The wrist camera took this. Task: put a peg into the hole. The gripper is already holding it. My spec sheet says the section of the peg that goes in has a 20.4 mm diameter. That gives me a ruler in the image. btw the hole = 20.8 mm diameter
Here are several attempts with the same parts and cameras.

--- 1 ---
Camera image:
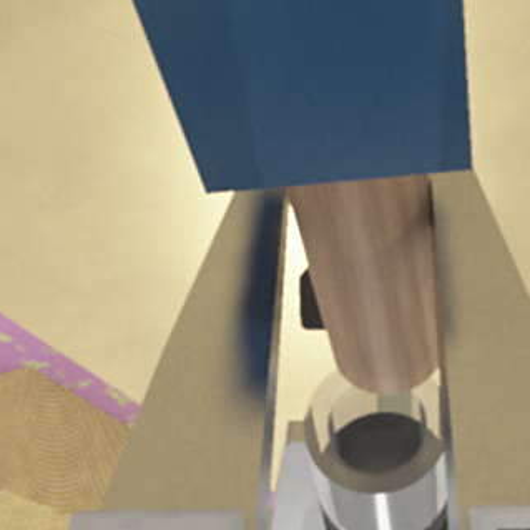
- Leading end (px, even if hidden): (390, 348)
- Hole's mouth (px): (376, 420)

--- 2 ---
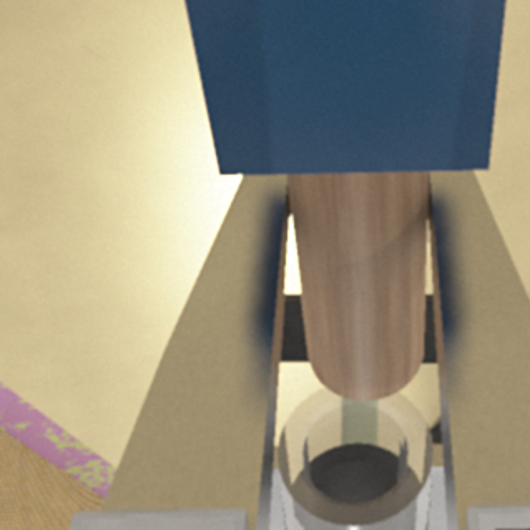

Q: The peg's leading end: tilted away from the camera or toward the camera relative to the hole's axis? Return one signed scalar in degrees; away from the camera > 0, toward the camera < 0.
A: 2
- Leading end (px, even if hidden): (366, 354)
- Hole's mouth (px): (355, 447)

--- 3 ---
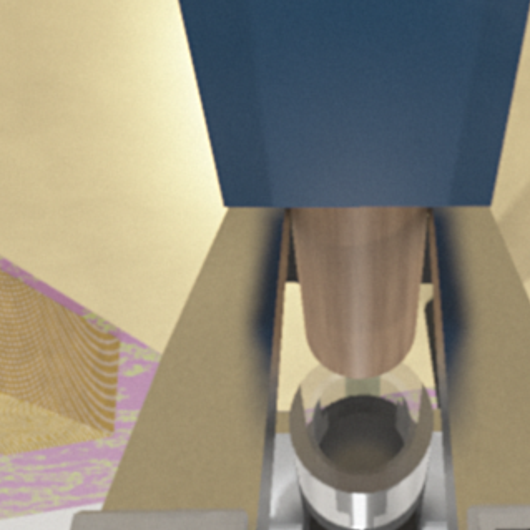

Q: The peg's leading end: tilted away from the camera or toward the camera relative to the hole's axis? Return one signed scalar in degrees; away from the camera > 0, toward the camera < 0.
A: -1
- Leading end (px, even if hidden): (360, 330)
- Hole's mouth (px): (361, 417)

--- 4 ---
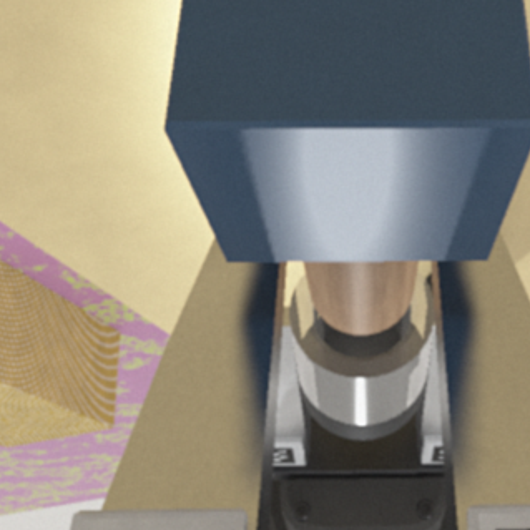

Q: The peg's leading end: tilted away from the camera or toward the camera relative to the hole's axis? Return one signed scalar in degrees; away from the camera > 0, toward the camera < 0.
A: 13
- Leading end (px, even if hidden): (361, 284)
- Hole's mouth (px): (362, 308)

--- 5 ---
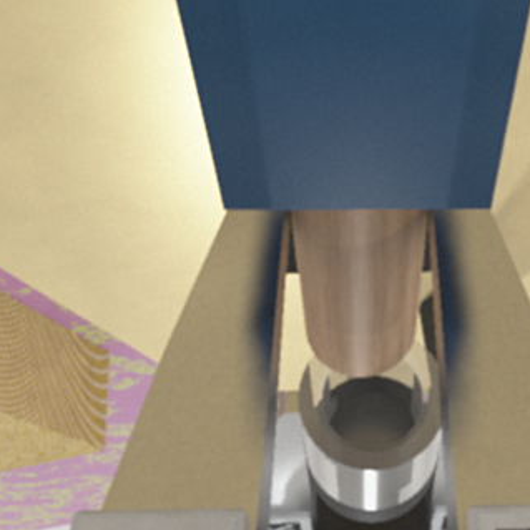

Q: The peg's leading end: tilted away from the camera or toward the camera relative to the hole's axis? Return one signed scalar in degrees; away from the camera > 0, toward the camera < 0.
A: 0
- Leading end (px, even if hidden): (361, 328)
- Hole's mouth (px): (372, 394)

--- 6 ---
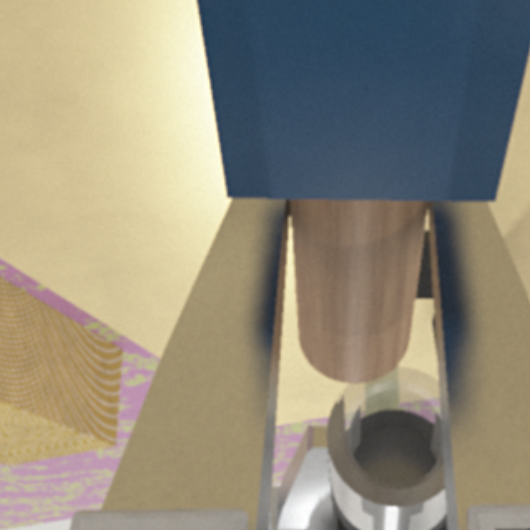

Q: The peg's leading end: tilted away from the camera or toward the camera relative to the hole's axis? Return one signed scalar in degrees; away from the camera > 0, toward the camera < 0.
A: -2
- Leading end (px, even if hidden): (354, 336)
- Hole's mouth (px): (396, 432)

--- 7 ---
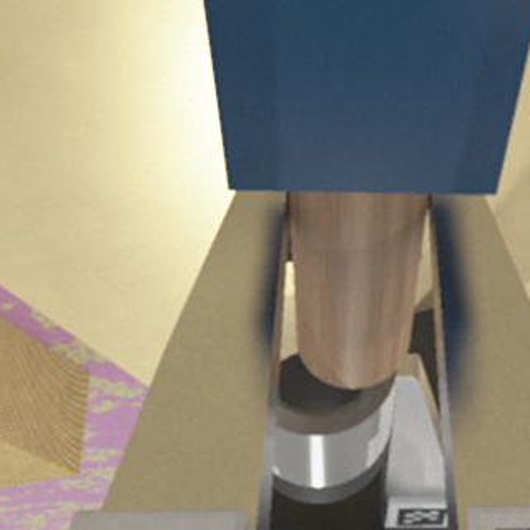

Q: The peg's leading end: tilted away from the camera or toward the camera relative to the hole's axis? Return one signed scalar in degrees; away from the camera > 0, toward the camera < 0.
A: -2
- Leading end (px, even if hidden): (352, 341)
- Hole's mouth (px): (318, 356)

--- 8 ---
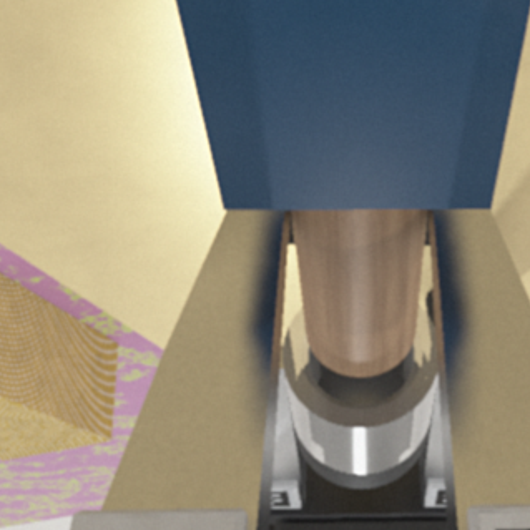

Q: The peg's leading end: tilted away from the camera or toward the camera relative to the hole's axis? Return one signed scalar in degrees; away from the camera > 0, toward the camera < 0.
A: 0
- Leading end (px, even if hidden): (361, 328)
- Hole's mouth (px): (361, 349)
